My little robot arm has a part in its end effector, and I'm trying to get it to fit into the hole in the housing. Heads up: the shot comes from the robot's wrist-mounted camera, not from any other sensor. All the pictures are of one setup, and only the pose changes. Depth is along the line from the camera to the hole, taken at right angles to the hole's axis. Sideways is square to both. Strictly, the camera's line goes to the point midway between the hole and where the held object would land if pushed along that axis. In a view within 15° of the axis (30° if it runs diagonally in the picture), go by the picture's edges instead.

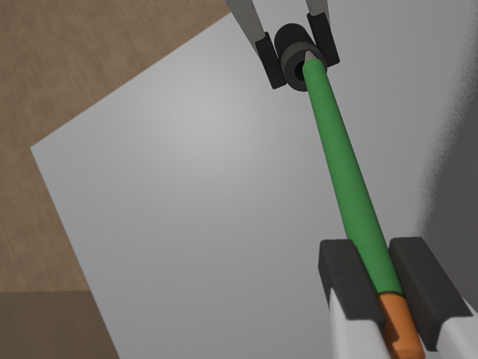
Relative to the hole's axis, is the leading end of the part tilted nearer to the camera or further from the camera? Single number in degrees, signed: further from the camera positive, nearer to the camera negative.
-8
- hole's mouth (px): (305,71)
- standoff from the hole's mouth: 0.0008 m

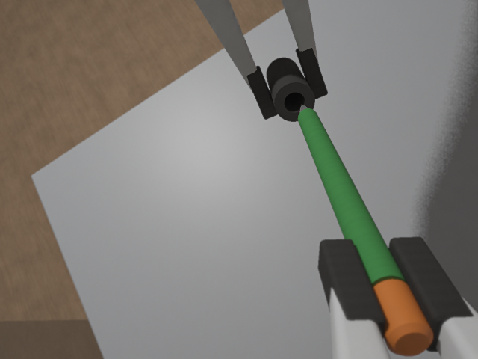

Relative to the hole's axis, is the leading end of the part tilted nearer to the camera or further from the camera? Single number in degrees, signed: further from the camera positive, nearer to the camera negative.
0
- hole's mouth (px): (294,102)
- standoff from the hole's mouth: 0.0021 m

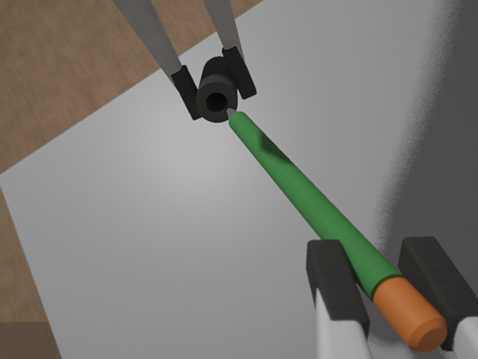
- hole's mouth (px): (216,102)
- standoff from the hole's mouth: 0.0003 m

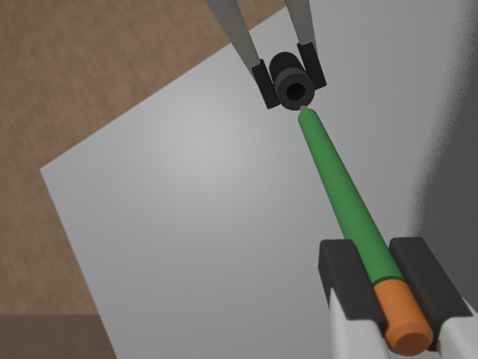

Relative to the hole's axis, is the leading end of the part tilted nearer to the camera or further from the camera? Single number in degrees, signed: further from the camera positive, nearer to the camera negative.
0
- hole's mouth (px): (296,92)
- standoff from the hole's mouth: 0.0170 m

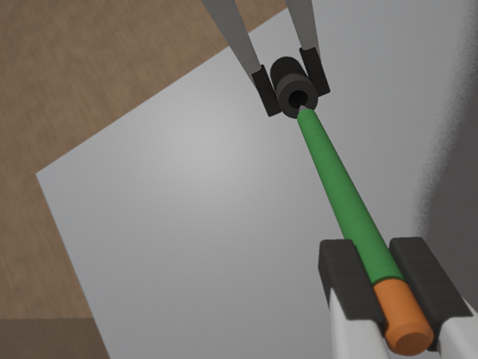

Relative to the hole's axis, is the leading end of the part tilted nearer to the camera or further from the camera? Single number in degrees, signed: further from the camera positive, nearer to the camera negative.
0
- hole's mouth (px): (298,100)
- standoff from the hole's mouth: 0.0072 m

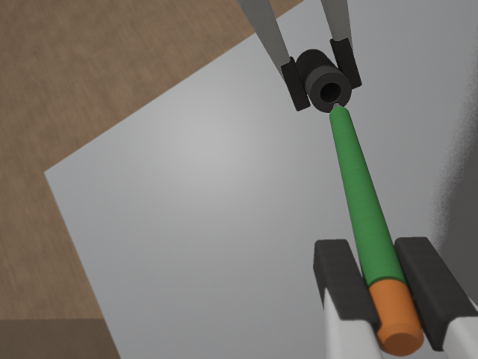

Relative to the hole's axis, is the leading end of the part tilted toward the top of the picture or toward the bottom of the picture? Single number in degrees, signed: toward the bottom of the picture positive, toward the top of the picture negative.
-1
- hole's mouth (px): (330,93)
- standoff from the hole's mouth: 0.0016 m

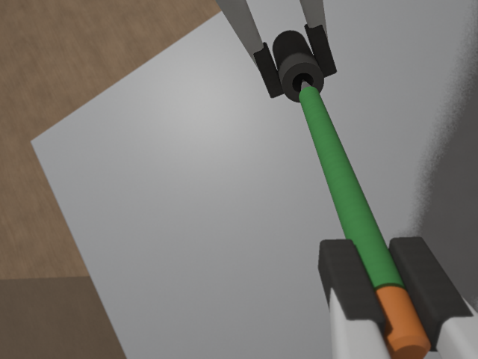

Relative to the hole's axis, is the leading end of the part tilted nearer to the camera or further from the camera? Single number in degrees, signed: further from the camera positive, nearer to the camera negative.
0
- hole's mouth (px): (303,83)
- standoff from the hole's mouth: 0.0006 m

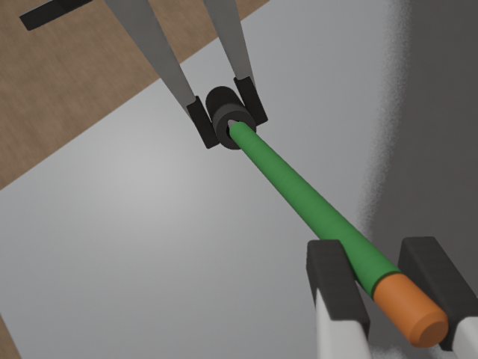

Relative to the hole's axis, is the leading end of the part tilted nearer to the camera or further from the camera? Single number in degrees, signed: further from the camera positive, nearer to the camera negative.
-4
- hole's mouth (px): (236,130)
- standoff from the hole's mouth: 0.0002 m
